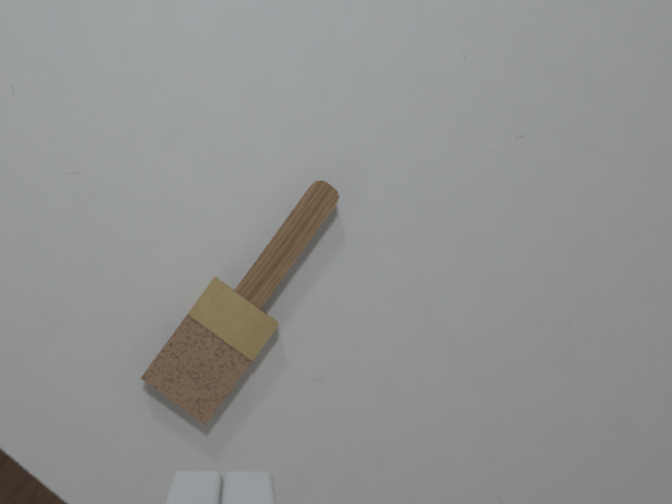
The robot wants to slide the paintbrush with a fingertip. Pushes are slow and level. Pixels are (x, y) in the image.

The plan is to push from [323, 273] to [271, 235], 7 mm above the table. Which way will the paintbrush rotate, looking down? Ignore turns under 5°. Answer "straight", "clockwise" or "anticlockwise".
anticlockwise
